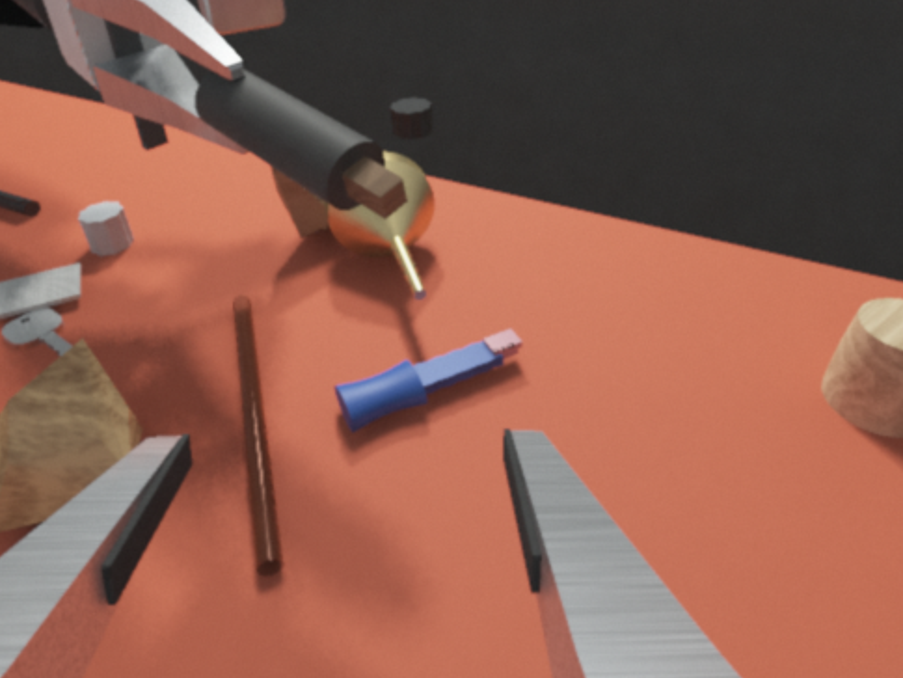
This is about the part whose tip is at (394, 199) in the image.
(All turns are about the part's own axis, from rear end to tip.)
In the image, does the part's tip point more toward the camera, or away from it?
toward
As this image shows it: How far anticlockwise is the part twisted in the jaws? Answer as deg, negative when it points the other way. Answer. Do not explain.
+12
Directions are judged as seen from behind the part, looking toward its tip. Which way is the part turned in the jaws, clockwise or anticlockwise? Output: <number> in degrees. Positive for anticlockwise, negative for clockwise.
-12
